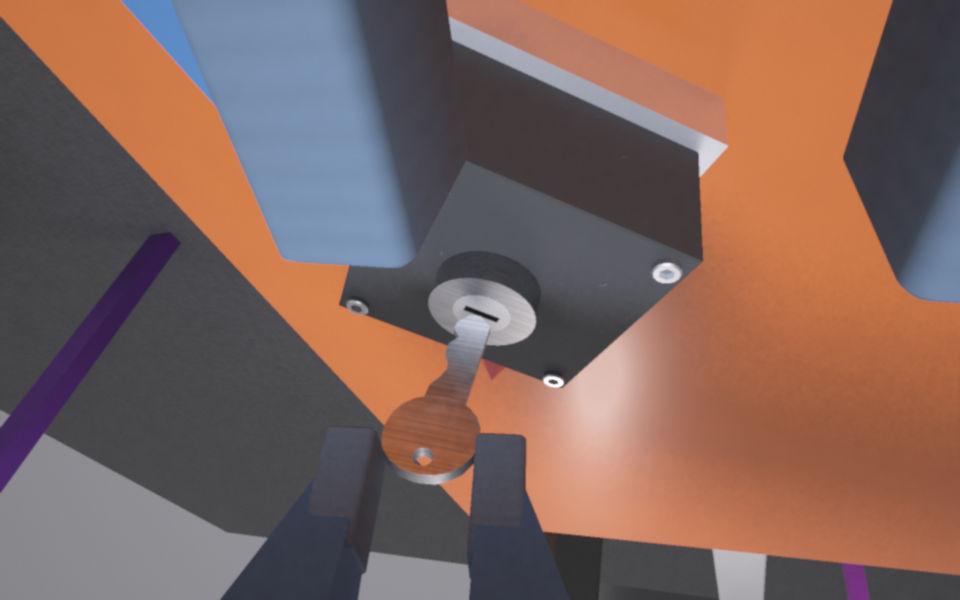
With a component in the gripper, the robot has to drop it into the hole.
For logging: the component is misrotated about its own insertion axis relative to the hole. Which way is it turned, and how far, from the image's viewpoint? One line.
counterclockwise 22 degrees

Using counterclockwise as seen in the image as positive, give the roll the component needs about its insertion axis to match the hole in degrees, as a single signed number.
-22

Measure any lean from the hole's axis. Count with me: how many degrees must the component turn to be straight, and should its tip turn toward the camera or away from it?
14 degrees, toward the camera.

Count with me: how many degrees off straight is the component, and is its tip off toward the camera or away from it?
14 degrees, away from the camera.

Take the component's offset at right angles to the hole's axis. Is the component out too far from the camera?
No

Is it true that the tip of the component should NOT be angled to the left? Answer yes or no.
no

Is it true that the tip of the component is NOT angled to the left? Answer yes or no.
yes

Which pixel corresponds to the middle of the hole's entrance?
(481, 314)

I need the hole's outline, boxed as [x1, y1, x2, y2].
[463, 305, 499, 322]

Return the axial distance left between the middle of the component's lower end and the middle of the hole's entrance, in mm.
2 mm
